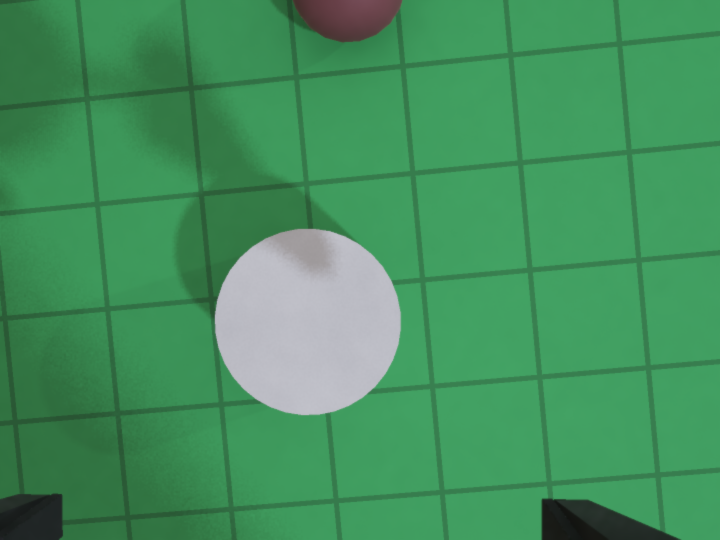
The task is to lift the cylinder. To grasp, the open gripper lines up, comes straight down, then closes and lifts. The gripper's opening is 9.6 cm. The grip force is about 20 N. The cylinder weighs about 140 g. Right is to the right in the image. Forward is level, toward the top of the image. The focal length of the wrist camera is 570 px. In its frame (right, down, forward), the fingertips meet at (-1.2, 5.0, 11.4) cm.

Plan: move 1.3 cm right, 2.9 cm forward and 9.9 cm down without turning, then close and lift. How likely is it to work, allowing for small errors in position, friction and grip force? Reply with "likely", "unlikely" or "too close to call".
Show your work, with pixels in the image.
Open fingertips: (242, 320) and (499, 320)
Their height above the table: 3.3 cm
Way in: a finger hits the cylinder at (233, 335).
Answer: unlikely
